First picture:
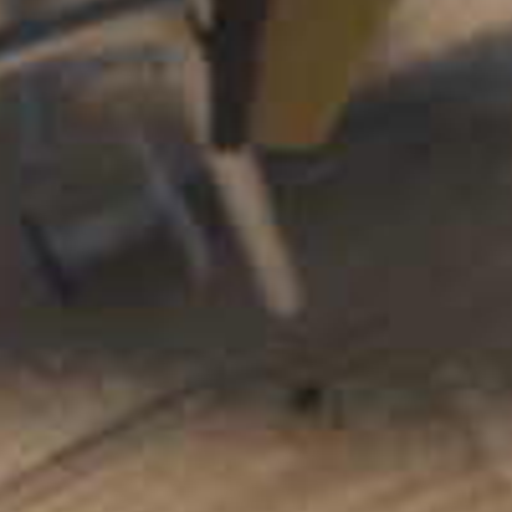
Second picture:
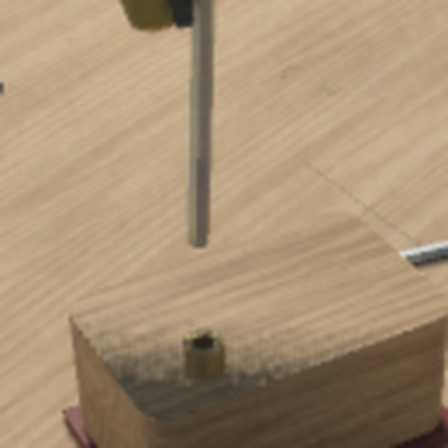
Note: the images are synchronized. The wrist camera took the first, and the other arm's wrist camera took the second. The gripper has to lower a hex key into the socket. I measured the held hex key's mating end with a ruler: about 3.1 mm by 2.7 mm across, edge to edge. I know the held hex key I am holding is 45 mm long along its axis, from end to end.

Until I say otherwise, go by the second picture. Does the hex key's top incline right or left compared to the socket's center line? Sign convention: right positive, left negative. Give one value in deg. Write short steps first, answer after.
Tip at (198, 243)
30 mm back along its center line: (202, 48)
If it were straight, that would be at (189, 52)
The difference has a component of 13.1 px right
At about 7.86 px/mm, that's 13.1 / 7.86 = 1.7 mm
Its top leans asin(1.7 / 30) = 3° that way, so its tip points left
Final answer: 3

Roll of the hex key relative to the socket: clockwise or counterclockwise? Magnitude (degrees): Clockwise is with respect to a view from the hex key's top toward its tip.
Unclear from this view: somewhere between 28 degrees clockwise and 14 degrees counterclockwise. A closer look or another angle would help.

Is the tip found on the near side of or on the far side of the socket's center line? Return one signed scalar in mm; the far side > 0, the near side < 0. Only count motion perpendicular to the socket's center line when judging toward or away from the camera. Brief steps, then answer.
The second picture: tip at (198, 243), socket at (203, 342)
The first picture: tip at (284, 301), socket at (305, 398)
Let g be the gap along the axis, d the offset away from the second picture's camera, and s the offset to the right in the second picture
s ≈ -0.1 mm
In the second picture it looks 13.9 mm out along the axis: 0.77 g + 0.64 d = 13.9
In the first picture it looks 8.6 mm out along the axis: 0.47 g - 0.87 d + 0.14 s = 8.6
Solving: g = 18.1 mm, d = -0.1 mm
Final answer: -0.1

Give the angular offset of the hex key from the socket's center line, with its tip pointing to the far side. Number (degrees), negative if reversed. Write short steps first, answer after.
If it were straight, the hex key would be seen about 54° from end-on
It's seen about 56° from end-on
Its top leans 56 - 54 = 2° to the far side, so its tip points to the near side
Final answer: -2
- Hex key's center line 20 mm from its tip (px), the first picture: (238, 178)
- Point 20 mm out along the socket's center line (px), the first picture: (280, 290)
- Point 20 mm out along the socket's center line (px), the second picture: (198, 232)
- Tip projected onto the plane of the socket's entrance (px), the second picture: (202, 342)
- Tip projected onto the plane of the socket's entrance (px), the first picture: (306, 397)
